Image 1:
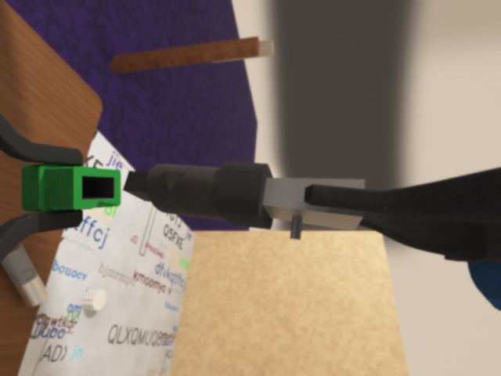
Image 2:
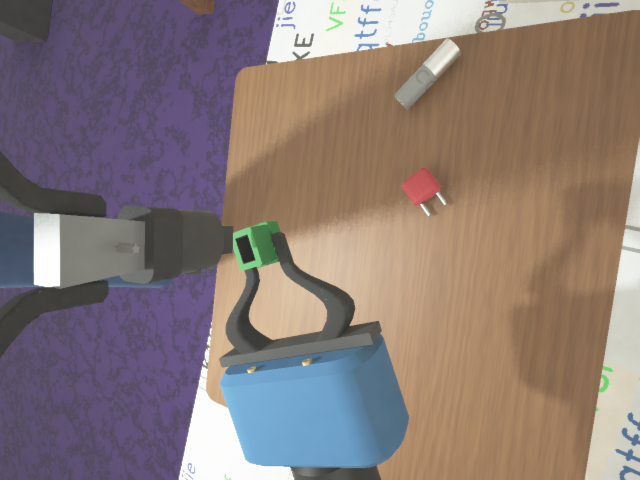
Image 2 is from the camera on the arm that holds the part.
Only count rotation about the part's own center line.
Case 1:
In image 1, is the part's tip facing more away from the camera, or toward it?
Away

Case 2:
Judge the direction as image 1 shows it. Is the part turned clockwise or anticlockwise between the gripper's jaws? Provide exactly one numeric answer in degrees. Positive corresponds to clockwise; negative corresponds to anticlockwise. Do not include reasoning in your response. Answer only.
5
